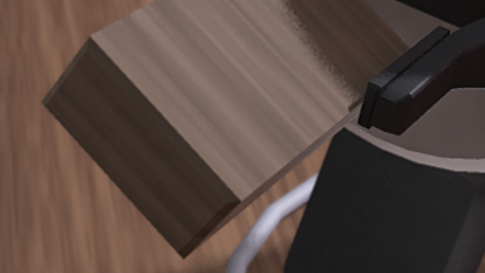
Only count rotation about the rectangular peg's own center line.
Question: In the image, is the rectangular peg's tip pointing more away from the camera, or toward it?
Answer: toward
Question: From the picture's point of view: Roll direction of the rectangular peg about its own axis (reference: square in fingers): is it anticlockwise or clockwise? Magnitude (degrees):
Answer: clockwise, 25 deg
